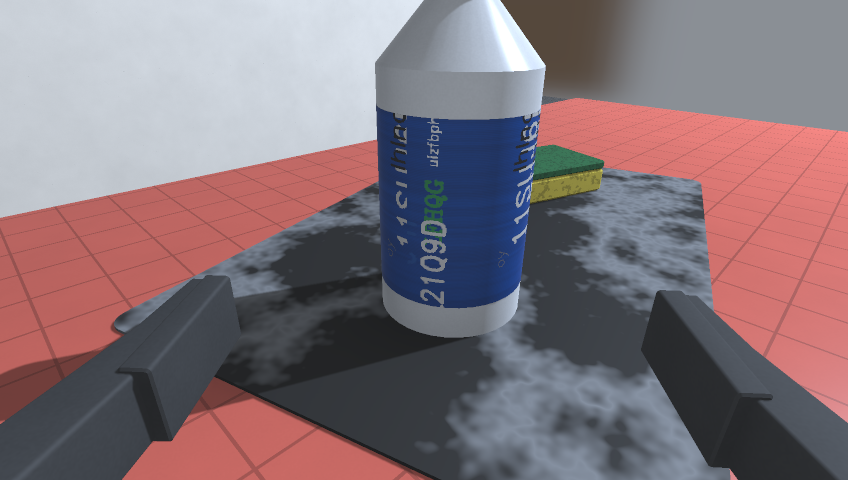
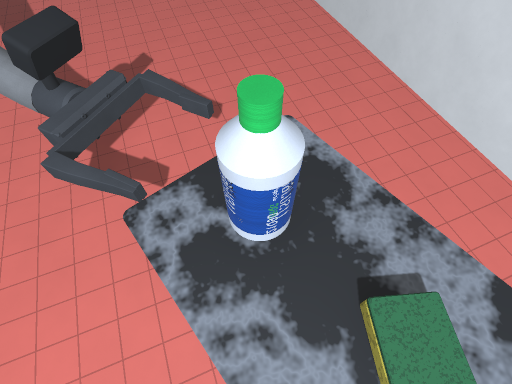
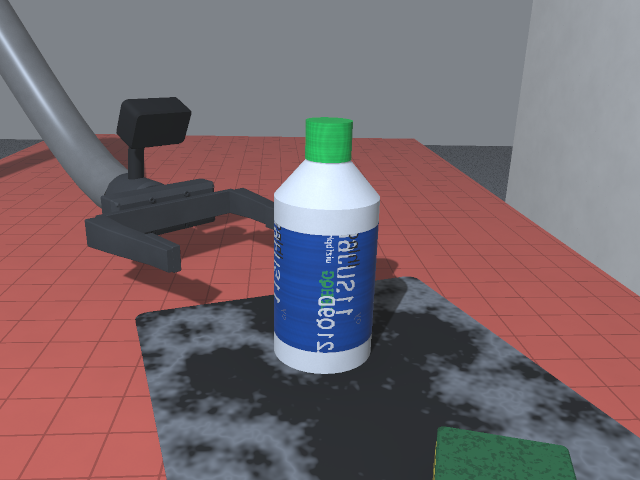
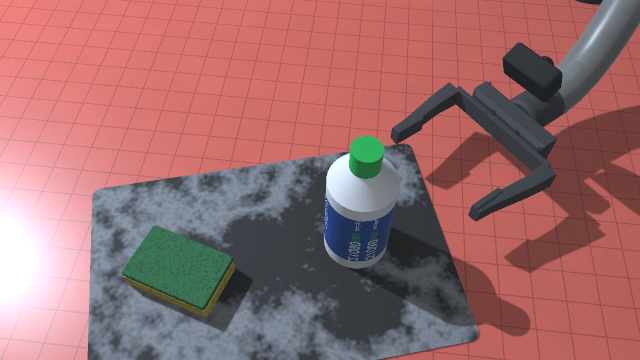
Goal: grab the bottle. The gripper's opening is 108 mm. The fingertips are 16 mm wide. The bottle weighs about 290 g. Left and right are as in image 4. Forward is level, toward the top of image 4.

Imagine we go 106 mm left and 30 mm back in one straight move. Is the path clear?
No
